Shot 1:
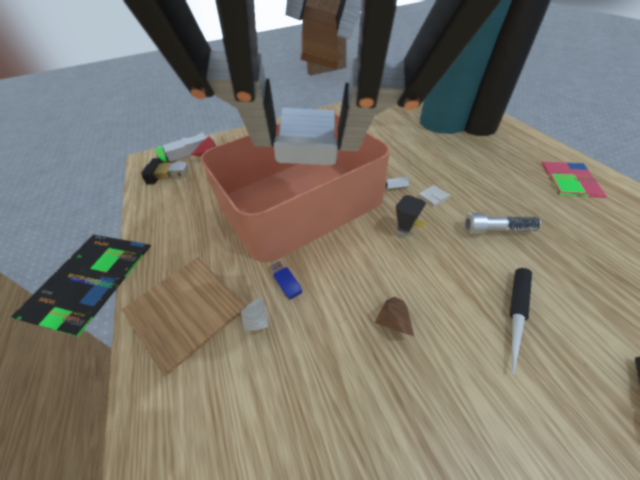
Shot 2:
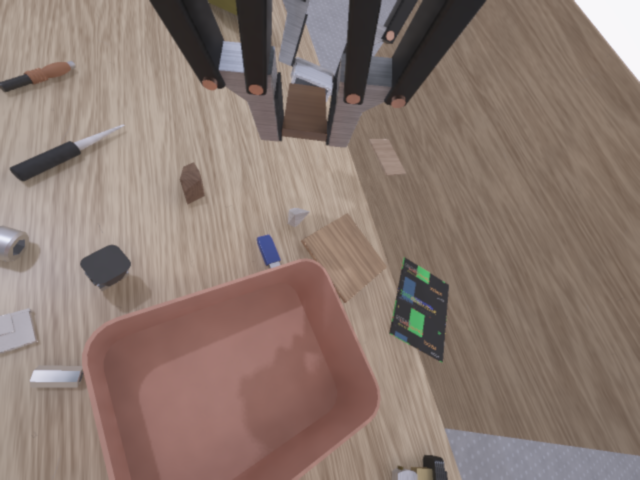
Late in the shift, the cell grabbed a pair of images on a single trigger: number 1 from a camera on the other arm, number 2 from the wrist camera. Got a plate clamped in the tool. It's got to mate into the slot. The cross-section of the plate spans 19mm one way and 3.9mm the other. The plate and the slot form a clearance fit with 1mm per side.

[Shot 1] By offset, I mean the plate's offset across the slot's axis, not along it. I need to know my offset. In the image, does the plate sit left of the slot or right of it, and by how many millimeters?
Right of it, 4.2 mm
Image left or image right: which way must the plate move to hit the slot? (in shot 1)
Image left
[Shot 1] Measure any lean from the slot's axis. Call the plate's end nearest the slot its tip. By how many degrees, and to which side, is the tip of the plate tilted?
2° to the right
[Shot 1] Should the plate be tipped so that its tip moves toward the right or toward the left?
Its tip should move toward the left.
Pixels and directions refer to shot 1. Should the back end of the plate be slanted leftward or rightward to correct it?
It should be slanted rightward.
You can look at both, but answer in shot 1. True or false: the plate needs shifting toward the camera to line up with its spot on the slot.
False
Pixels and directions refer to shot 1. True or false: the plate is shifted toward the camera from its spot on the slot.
True
